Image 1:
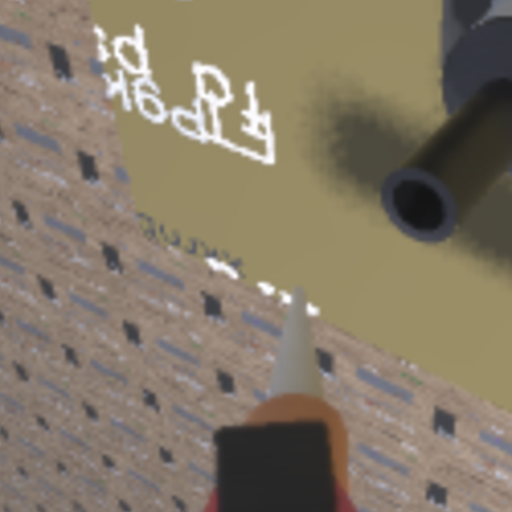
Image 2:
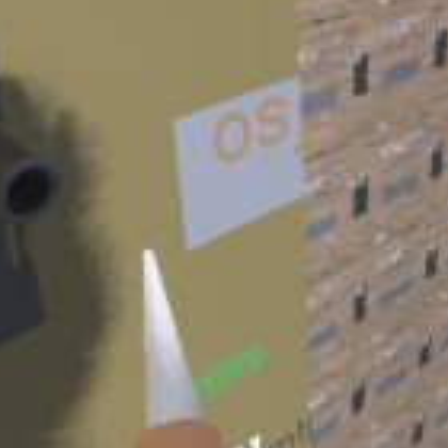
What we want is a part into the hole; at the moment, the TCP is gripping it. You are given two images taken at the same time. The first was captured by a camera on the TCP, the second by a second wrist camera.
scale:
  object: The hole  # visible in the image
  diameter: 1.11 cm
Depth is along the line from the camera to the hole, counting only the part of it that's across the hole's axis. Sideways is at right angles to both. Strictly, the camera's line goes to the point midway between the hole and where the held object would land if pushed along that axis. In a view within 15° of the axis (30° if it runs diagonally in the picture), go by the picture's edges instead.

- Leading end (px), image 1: (298, 291)
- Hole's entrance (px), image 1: (418, 205)
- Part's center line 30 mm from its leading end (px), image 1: (295, 392)
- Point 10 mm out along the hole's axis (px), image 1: (392, 233)
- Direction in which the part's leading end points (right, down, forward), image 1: [0.03, -0.58, 0.82]
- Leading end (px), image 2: (147, 253)
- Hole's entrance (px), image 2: (29, 190)
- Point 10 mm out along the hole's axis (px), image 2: (55, 211)
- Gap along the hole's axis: 33.1 mm
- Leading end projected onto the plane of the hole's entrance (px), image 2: (49, 181)
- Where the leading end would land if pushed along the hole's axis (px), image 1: (394, 196)

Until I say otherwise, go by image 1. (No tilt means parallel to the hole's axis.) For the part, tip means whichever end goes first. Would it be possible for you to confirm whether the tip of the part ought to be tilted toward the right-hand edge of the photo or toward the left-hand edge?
It ought to be tilted toward the right-hand edge.

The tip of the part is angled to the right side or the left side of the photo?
It is angled to the left side.

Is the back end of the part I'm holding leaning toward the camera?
Yes.

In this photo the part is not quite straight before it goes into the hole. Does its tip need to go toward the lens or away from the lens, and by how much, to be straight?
Toward the lens, 27°

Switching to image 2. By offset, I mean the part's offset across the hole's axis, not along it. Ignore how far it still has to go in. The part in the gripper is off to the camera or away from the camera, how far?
Away from the camera, 3.1 mm.

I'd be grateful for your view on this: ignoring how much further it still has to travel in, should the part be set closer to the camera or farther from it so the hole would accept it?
closer
